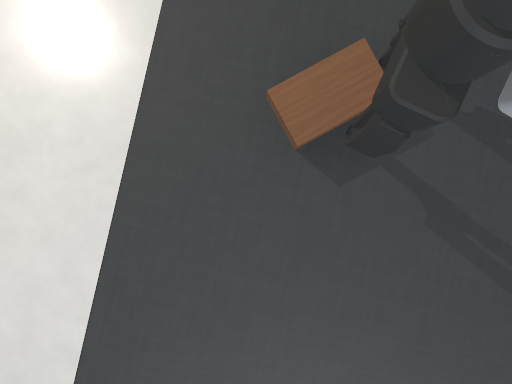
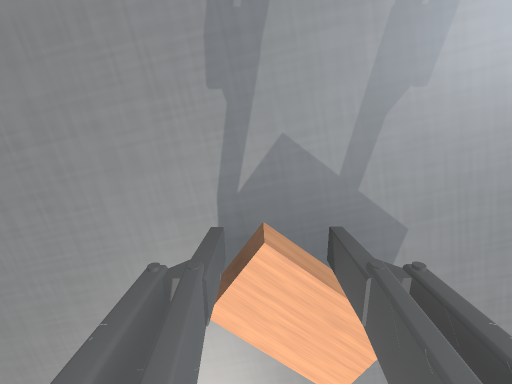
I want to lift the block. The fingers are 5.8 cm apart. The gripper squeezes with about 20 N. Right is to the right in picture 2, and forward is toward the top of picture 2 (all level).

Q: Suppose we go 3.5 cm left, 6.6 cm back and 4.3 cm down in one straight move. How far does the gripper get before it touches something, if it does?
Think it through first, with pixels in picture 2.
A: Path of the gripper's tip: (276, 244) to (226, 295)
Height above the table: 0.9 cm to -3.5 cm
After 0.7 cm, a finger hits the block at (320, 265).
Answer: About 0.7 cm
